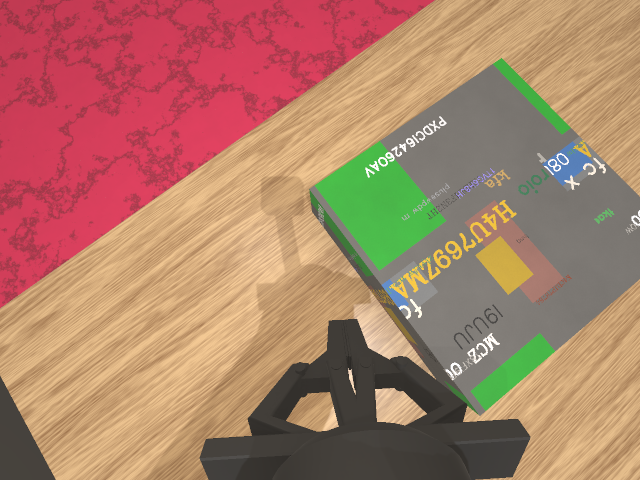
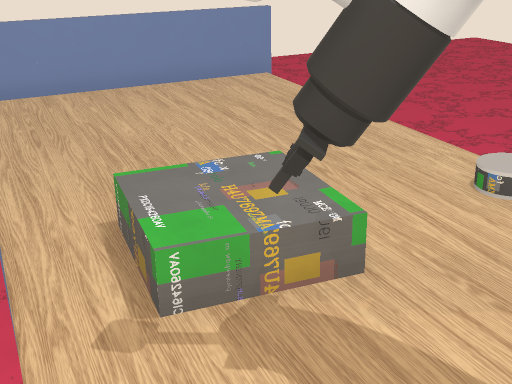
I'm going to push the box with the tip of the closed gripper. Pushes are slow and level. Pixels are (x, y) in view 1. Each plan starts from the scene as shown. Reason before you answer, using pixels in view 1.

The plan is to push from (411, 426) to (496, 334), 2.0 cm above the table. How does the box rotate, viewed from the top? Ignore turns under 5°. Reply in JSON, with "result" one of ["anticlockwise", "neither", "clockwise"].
Center of mass: (469, 224)
Looking along the push, its line passes 8.7 cm right of the center of mass.
Pushing on the right turns it counterclockwise.
Answer: {"result": "anticlockwise"}

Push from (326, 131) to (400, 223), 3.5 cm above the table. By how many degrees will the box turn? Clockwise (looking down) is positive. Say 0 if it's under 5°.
Center of mass: (469, 224)
Looking along the push, its line passes 5.2 cm right of the center of mass.
Pushing on the right turns it counterclockwise.
Answer: -21

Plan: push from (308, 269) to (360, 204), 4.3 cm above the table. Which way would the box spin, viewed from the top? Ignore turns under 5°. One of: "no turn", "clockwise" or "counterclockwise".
Center of mass: (469, 224)
Looking along the push, its line passes 8.9 cm left of the center of mass.
Pushing on the left turns it clockwise.
Answer: clockwise
